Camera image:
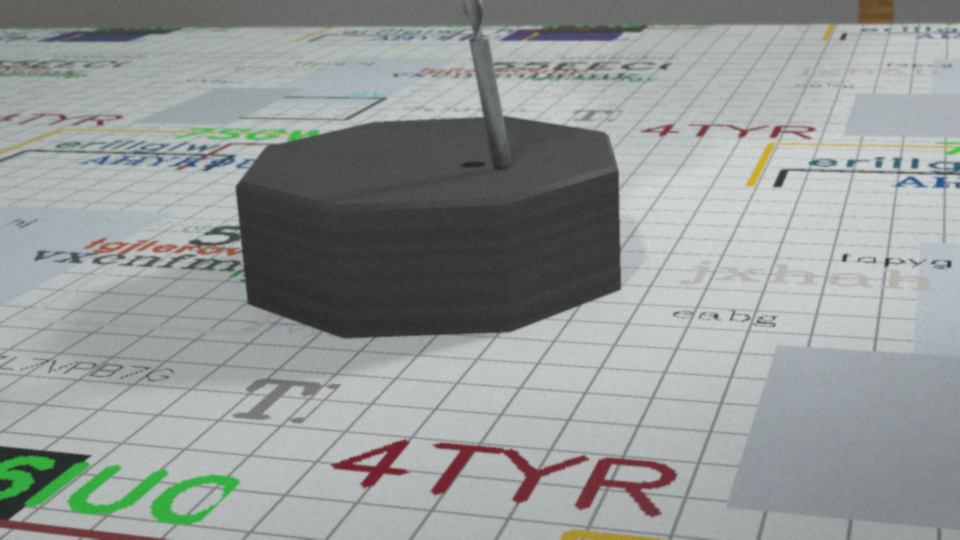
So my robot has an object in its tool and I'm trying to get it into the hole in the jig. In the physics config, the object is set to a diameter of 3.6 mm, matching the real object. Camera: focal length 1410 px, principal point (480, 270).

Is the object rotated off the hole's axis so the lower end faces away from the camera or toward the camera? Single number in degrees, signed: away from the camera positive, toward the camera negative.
4
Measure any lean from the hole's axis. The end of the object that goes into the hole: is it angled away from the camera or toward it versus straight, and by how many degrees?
Away from the camera, 4°
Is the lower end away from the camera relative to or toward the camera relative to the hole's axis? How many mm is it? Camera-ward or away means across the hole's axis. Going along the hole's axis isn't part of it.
4 mm toward
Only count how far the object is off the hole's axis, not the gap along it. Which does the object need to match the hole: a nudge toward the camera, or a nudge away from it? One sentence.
It needs a nudge away from the camera.
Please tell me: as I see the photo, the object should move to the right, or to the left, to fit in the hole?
To the left
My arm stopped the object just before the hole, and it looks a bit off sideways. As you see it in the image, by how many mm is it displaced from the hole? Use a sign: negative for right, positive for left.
-6 mm
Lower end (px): (502, 166)
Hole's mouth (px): (473, 164)
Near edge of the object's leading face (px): (503, 169)
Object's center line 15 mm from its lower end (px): (488, 88)
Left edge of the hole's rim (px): (460, 165)
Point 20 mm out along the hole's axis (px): (467, 58)
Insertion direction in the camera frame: [0.05, 0.95, 0.31]
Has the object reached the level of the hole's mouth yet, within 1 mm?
Yes
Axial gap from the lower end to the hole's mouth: 0 mm
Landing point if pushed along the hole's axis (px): (502, 168)
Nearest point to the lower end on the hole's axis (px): (472, 162)
